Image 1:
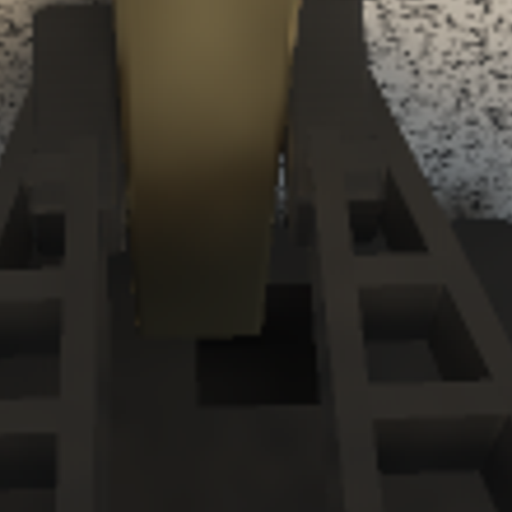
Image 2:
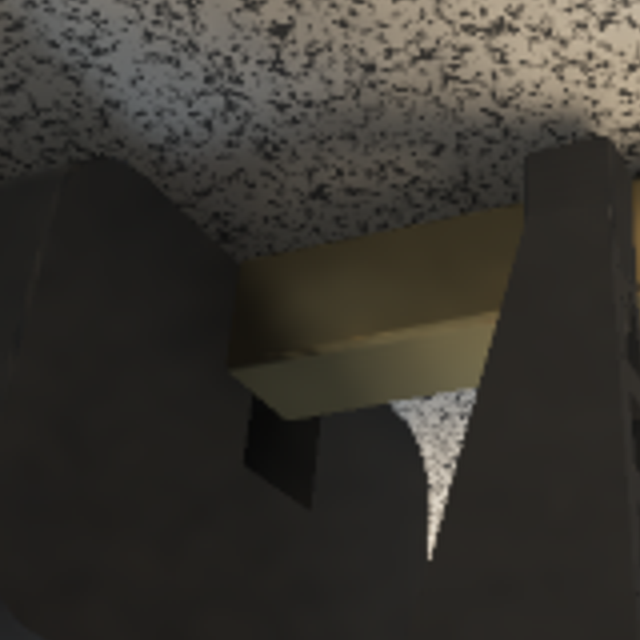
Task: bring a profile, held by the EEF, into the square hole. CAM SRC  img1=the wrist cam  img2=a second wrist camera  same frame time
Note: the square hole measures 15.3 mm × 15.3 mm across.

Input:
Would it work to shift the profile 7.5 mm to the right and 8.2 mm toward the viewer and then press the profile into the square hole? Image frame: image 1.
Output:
Yes. It's already straight, so go ahead.
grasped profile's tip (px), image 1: [197, 279]
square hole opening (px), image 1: [259, 343]
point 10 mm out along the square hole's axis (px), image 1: [260, 310]
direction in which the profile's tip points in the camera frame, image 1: [0.00, 0.54, 0.84]
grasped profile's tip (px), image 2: [266, 341]
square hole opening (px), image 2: [285, 430]
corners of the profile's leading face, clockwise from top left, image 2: [240, 256], [301, 317], [290, 423], [225, 369]
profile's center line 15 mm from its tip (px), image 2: [382, 319]
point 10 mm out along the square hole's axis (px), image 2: [360, 416]
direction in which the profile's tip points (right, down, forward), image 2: [-0.96, 0.18, 0.20]
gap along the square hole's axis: 0.5 mm
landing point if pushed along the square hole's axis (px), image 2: [262, 342]
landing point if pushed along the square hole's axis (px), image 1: [197, 281]
